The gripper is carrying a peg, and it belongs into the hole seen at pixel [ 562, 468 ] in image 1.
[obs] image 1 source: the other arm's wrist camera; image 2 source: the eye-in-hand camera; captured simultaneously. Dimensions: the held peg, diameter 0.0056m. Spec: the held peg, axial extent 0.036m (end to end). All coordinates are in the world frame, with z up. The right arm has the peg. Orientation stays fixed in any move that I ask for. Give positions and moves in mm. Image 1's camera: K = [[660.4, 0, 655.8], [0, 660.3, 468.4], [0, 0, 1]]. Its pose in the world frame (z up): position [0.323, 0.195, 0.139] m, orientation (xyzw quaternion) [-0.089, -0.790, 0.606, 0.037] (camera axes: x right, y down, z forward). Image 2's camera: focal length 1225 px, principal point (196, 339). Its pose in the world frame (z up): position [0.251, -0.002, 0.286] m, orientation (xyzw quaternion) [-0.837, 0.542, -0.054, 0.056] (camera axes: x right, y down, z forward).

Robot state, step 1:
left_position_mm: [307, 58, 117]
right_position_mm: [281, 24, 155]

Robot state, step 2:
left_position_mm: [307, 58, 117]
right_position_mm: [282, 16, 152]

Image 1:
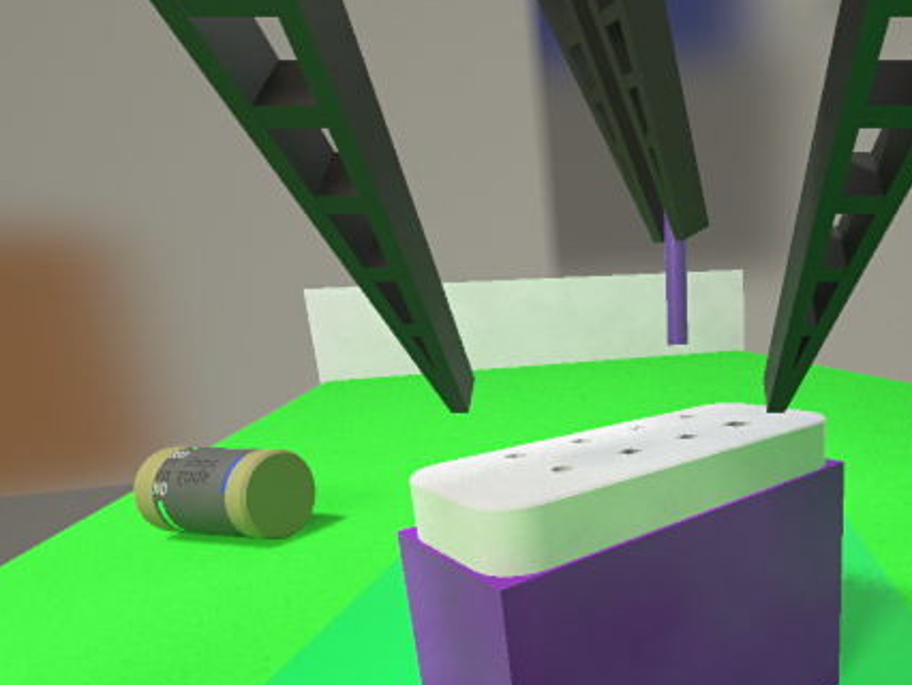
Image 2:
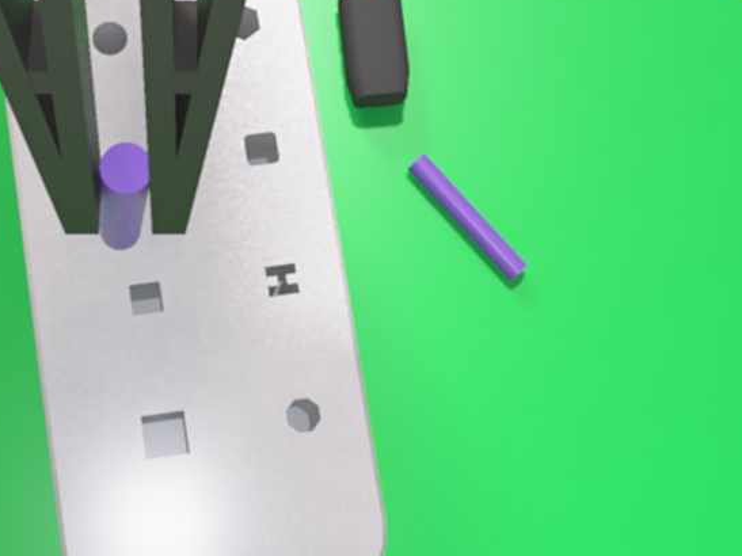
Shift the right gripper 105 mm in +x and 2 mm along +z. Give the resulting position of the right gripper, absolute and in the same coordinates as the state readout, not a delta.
[387, 16, 154]
